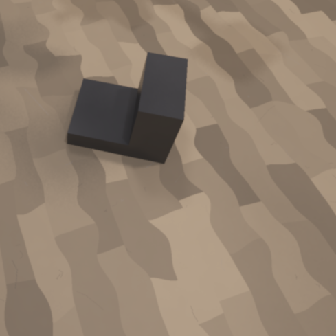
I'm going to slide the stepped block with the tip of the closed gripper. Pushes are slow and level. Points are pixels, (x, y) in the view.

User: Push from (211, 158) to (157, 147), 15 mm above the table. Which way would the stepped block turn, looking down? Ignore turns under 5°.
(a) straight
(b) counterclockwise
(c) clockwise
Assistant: c
